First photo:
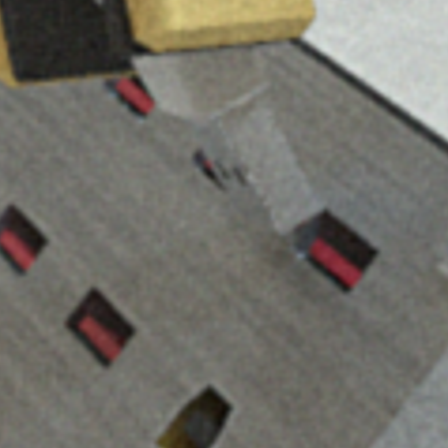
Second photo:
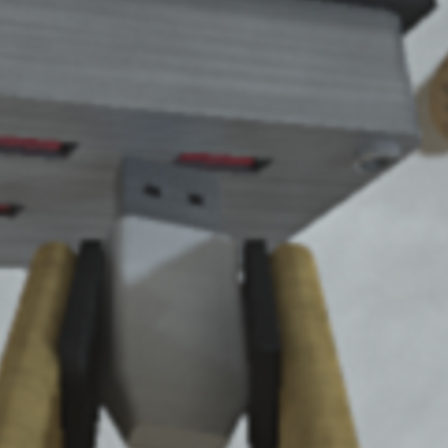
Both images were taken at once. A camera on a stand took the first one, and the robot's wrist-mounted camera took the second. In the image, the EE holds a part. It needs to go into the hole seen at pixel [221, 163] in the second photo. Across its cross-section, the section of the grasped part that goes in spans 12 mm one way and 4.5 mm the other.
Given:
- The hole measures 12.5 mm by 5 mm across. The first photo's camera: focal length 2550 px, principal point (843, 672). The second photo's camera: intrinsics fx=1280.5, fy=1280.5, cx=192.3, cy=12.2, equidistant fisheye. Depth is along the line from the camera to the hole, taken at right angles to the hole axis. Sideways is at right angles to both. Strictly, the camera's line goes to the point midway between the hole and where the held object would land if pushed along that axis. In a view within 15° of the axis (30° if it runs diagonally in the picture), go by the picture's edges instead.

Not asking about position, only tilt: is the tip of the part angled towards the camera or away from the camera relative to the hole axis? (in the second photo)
away
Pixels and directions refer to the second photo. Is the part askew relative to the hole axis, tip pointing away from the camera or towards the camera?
away
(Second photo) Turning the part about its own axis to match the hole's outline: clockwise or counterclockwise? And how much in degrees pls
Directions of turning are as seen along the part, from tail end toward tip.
clockwise, 5°
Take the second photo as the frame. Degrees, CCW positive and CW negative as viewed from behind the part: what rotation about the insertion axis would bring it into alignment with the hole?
-5°
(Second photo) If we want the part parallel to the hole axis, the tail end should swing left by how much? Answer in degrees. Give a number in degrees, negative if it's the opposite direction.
-2
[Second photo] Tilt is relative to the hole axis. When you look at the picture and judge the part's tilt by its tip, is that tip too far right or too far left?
The tip is too far right.
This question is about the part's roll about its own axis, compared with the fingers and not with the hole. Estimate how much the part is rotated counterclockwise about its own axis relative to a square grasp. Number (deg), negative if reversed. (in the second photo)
-18
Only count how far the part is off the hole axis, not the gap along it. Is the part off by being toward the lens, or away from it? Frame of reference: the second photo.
Toward the lens, 2.8 mm.
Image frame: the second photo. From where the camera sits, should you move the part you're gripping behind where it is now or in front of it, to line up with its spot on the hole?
Behind
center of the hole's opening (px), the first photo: (335, 250)
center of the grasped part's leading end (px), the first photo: (283, 216)
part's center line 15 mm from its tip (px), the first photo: (199, 68)
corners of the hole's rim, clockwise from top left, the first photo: (323, 205), (381, 252), (346, 296), (290, 248)
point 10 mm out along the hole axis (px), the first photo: (253, 189)
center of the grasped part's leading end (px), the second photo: (166, 176)
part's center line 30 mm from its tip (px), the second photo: (174, 370)
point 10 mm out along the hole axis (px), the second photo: (230, 241)
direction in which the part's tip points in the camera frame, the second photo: [-0.04, -0.56, 0.83]
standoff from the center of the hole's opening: 2.1 mm
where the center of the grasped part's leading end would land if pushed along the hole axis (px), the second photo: (165, 160)
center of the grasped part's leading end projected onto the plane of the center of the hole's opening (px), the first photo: (299, 228)
